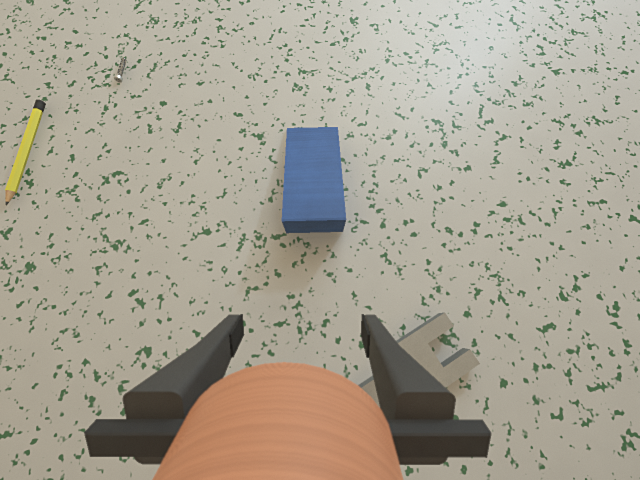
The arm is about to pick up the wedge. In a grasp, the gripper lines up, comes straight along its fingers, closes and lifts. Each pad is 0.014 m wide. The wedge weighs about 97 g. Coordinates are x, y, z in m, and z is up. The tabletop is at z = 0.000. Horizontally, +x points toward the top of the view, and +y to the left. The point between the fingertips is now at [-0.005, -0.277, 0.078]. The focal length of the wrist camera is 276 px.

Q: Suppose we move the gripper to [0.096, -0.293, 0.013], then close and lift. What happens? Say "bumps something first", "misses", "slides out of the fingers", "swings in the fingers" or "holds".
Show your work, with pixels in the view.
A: Open fingertips: [289, 207] and [363, 207]
Their height above the table: 0.013 m
Way in: a finger hits the wedge at [285, 218].
Answer: bumps something first

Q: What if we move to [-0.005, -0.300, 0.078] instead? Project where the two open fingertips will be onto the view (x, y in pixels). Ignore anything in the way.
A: [283, 324] and [400, 324]

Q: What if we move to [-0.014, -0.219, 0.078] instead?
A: [140, 340] and [259, 340]
